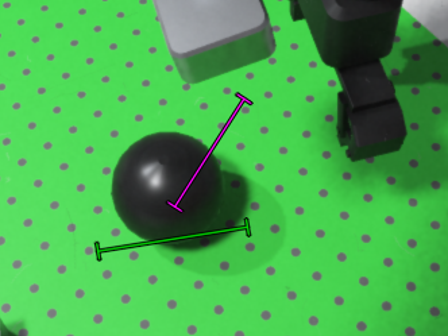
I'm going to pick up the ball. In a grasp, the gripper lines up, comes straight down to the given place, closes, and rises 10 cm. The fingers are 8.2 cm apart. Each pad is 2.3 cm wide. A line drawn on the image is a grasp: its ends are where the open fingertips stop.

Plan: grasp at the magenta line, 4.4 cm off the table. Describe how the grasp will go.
A finger hits the ball on the way in.
